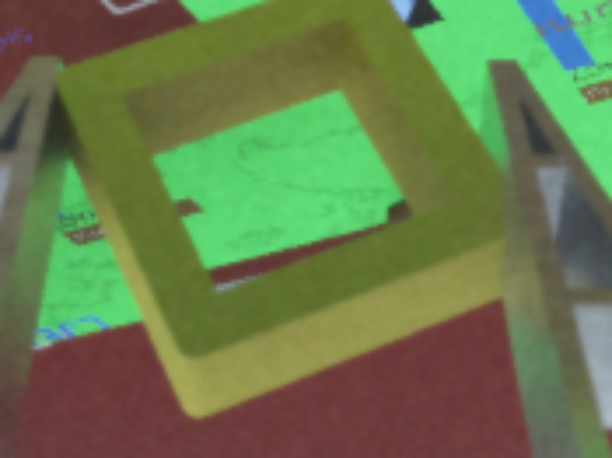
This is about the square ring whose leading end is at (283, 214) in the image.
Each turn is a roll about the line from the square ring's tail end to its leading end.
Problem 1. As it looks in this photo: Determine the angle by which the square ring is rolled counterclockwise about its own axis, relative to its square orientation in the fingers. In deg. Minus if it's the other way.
24

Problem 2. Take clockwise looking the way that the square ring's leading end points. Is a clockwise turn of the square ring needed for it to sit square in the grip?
Yes
